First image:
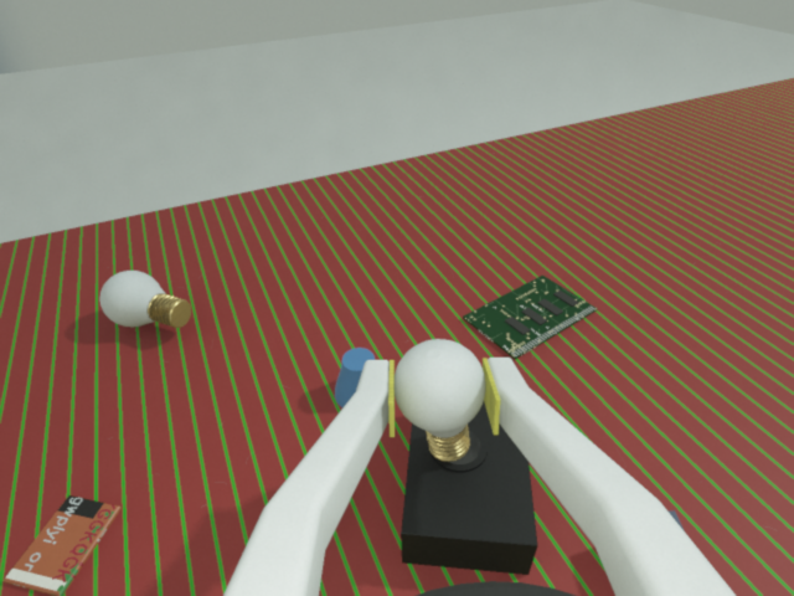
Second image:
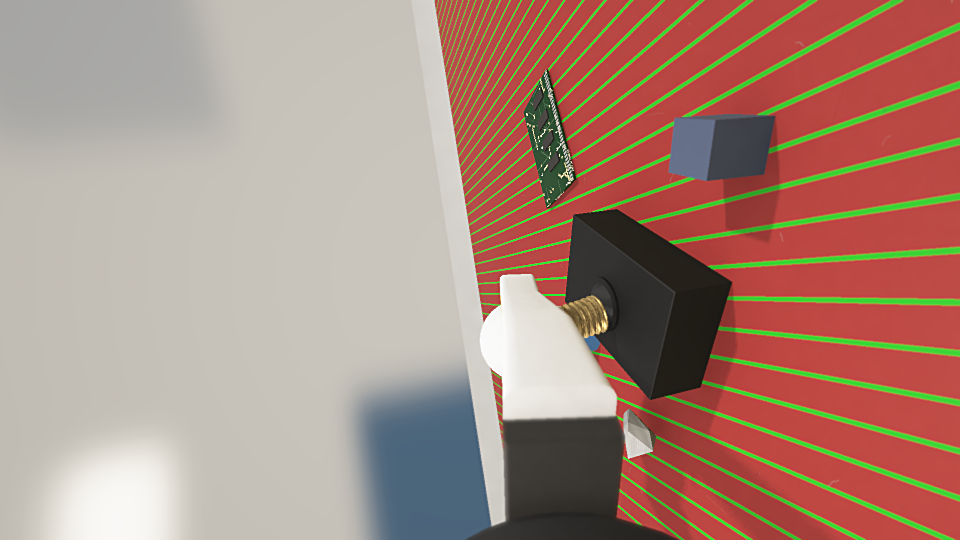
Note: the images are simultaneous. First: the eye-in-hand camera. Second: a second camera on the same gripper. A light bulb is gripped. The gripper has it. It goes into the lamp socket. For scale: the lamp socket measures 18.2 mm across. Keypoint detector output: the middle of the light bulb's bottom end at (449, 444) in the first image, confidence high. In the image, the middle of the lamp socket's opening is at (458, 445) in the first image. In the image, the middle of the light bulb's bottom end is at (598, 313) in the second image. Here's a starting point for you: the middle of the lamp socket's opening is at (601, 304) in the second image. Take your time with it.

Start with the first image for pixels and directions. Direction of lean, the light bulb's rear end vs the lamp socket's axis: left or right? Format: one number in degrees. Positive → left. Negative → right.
8

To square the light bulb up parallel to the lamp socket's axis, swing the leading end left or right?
Left

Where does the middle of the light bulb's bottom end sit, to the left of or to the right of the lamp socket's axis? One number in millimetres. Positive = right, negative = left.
-3.6

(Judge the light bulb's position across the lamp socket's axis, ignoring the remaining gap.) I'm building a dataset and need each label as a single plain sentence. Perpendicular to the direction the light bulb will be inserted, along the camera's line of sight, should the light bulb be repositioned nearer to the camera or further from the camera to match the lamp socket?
It should be repositioned further from the camera.

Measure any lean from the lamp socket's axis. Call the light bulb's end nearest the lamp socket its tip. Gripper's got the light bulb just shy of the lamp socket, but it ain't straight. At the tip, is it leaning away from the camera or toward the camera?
Away
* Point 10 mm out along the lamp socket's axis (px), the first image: (459, 430)
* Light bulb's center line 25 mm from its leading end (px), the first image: (442, 406)
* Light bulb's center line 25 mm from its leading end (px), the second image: (546, 331)
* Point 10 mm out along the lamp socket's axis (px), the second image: (580, 308)
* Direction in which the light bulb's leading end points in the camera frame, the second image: [0.94, -0.28, 0.21]
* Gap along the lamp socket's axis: 1.3 mm
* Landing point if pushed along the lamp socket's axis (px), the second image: (601, 312)
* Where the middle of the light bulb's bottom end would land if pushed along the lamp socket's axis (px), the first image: (449, 446)
